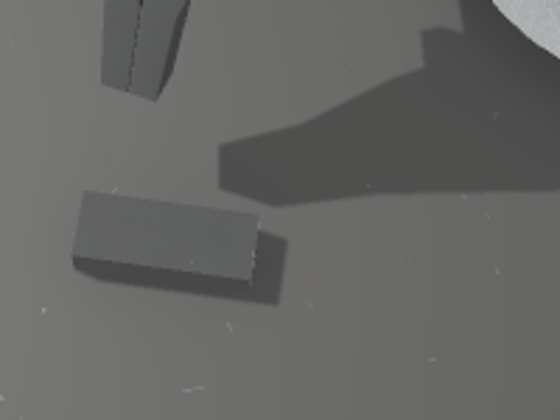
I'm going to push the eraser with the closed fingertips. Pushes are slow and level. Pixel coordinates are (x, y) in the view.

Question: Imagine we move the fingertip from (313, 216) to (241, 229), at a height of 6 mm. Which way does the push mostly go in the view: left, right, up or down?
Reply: left

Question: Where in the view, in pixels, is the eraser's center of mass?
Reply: (166, 242)

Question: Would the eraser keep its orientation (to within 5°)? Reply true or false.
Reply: true
